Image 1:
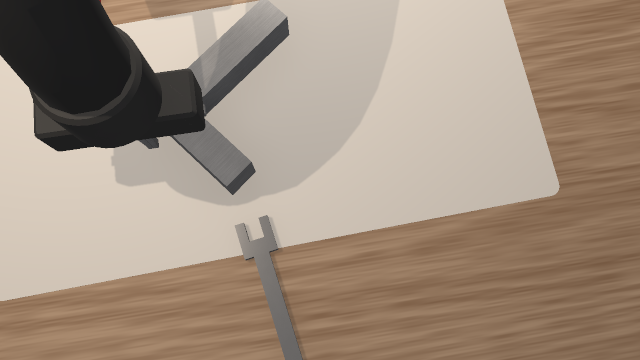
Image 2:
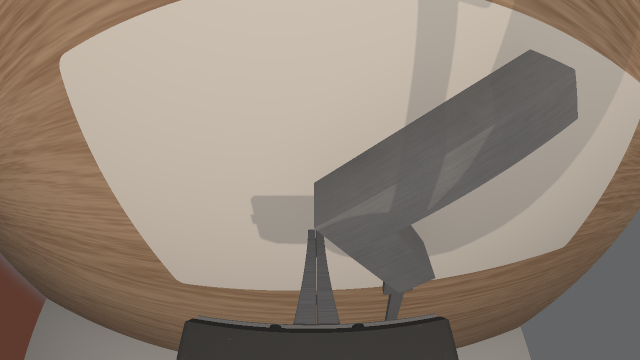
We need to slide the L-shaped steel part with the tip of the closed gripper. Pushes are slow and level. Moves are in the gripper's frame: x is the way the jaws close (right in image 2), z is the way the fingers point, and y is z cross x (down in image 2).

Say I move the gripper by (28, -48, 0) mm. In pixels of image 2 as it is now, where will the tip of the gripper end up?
(372, 167)

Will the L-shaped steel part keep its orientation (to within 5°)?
No

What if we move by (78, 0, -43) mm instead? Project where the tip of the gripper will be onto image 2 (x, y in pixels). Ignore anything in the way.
(457, 284)
